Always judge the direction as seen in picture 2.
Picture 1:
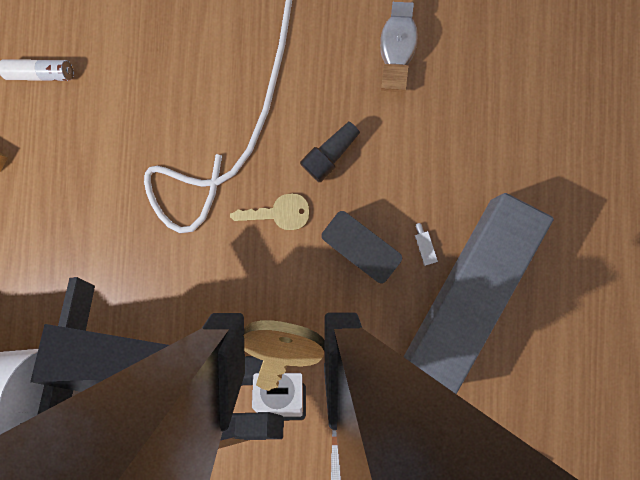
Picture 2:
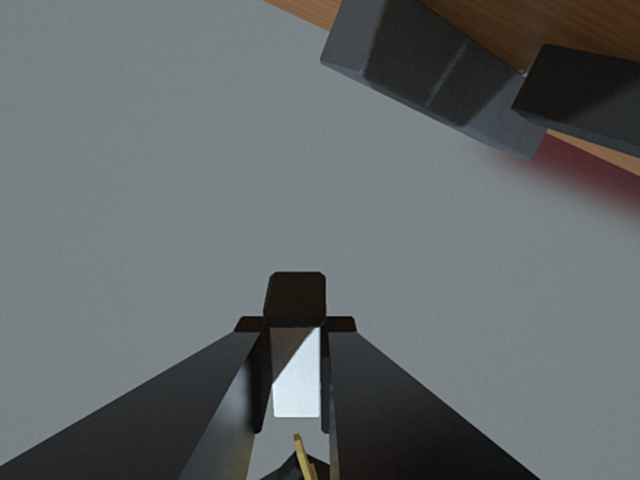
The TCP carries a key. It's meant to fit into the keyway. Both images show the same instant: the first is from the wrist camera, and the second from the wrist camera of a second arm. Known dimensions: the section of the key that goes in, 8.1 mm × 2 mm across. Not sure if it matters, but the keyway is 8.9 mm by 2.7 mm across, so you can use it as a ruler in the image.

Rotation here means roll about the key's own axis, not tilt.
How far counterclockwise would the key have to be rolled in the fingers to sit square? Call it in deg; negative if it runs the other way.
-9
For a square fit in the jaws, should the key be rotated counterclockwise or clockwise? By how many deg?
Clockwise, 9°
